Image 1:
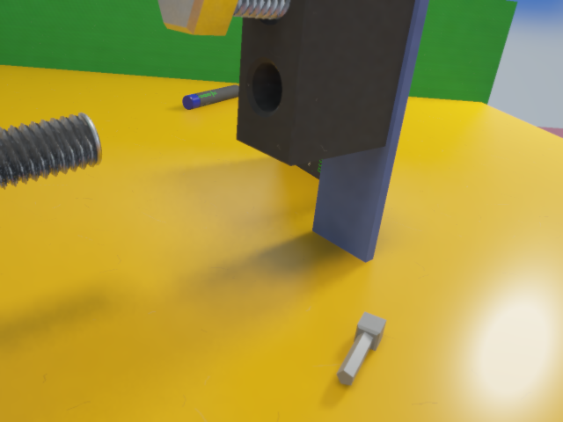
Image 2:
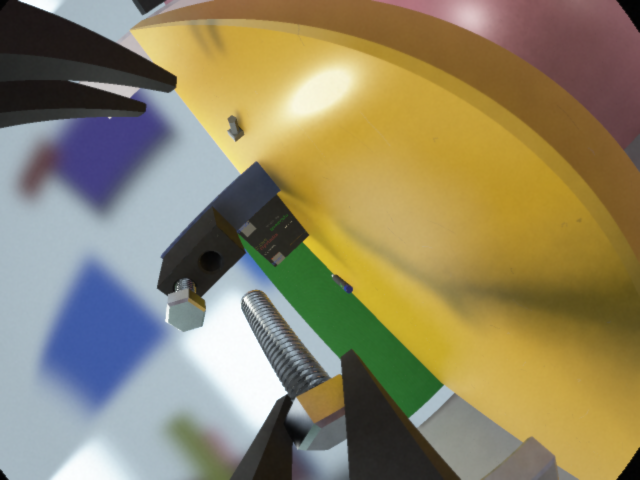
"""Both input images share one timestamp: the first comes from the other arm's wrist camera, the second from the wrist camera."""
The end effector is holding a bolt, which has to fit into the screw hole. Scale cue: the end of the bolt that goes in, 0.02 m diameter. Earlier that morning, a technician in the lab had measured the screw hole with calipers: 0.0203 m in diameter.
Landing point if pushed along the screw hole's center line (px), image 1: (240, 121)
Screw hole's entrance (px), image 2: (211, 262)
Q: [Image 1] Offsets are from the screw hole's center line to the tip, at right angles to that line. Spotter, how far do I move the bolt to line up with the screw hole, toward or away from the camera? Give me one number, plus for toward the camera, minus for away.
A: +19 mm
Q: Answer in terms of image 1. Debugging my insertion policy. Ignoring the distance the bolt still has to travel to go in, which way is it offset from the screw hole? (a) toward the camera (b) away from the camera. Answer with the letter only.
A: b
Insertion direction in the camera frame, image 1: [0.76, -0.22, 0.62]
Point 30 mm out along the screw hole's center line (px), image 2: (213, 280)
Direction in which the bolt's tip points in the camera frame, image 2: [-0.49, -0.29, 0.82]
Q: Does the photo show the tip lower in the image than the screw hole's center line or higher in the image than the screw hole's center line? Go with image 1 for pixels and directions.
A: Lower
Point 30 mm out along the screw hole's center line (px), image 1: (200, 91)
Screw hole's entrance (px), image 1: (263, 87)
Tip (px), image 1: (91, 139)
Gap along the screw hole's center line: 66 mm
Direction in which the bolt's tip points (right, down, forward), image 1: [0.75, -0.31, 0.59]
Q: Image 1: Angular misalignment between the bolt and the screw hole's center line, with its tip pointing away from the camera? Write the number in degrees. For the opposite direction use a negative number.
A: -0.4
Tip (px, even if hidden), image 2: (253, 302)
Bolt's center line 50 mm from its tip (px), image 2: (284, 350)
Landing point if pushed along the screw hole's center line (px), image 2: (236, 258)
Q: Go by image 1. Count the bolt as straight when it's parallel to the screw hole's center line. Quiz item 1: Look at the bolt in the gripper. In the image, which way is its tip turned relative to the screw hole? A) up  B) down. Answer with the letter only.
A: A
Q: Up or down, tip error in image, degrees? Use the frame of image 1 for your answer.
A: Up 5.8°
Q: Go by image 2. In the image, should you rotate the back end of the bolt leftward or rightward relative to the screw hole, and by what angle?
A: Leftward, 4.1°
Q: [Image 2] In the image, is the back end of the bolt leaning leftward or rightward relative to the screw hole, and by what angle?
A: Rightward, 4.1°
